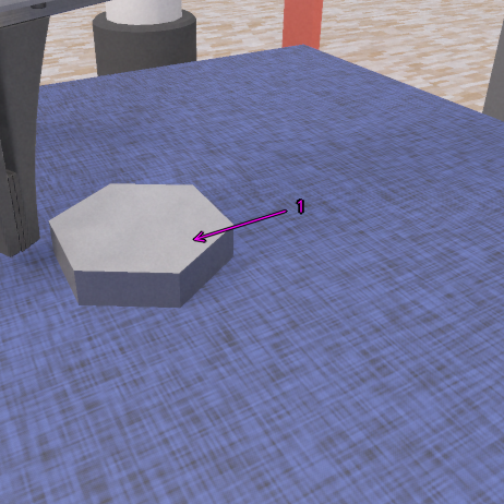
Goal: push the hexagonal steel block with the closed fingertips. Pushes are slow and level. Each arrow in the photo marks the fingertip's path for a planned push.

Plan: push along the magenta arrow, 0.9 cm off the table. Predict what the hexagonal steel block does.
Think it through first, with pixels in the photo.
The push goes from (285, 211) to (194, 239).
In the photo, it goes mostly left.
The center of mass is at (141, 239). Projected to the push's height, it's at (141, 234).
The push's line passes below the center of mass.
Pushing left, below the center of mass, turns it clockwise.
Answer: It slides, and turns clockwise by about 15° (seen from above).
